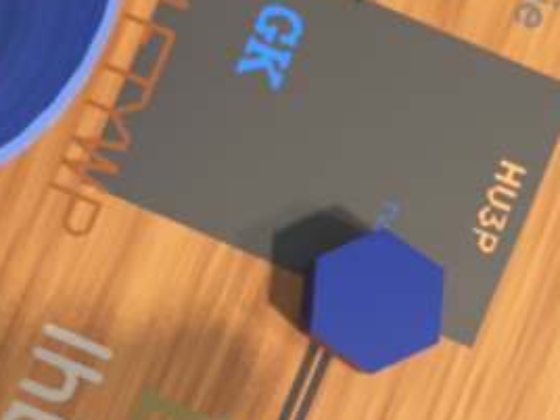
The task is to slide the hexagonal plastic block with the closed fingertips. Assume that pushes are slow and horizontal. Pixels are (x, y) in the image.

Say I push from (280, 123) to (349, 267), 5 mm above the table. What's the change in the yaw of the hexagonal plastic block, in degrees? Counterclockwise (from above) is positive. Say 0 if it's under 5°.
0
